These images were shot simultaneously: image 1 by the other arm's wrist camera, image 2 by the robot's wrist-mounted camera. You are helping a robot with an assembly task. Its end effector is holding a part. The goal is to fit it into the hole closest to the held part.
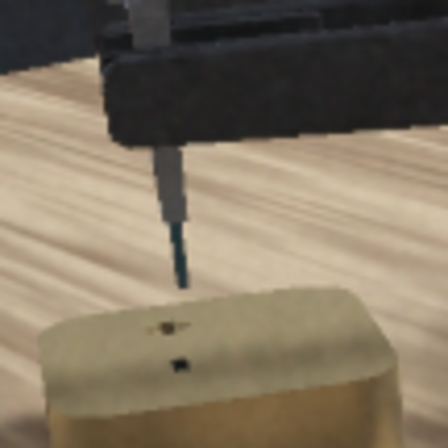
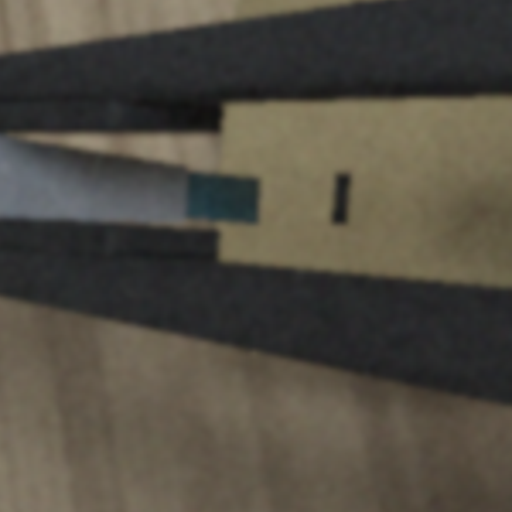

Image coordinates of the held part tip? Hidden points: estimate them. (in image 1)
(182, 283)

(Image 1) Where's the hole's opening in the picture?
(180, 364)

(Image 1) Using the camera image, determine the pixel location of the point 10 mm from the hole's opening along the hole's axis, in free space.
(171, 282)

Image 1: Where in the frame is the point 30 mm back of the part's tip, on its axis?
(150, 28)

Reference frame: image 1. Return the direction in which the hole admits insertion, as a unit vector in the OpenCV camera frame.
[0.08, 0.97, 0.24]

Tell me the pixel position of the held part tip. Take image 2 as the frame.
(255, 201)

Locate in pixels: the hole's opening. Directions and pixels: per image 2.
(341, 198)

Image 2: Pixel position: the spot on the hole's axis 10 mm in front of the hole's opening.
(249, 184)

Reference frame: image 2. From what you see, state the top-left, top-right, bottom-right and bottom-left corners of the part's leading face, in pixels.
(251, 177), (262, 177), (258, 225), (248, 224)

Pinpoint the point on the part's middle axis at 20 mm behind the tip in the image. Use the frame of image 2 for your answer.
(52, 181)

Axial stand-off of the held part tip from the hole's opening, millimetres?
10.2 mm

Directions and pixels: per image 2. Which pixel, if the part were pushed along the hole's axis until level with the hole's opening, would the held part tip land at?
(349, 215)

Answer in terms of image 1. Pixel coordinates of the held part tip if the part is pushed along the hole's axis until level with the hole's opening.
(191, 367)

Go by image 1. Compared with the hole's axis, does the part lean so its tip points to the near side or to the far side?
Far side

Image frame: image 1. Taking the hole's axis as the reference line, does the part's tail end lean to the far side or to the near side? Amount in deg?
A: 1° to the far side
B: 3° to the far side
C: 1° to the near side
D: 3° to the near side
D

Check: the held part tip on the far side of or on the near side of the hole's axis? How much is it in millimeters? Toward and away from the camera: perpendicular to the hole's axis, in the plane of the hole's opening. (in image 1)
Near side, 1.3 mm

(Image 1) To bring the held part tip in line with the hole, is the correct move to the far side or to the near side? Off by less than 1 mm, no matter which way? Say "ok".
Far side

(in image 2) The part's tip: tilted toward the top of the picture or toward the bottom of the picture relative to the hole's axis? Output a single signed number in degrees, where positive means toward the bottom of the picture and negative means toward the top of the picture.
-3
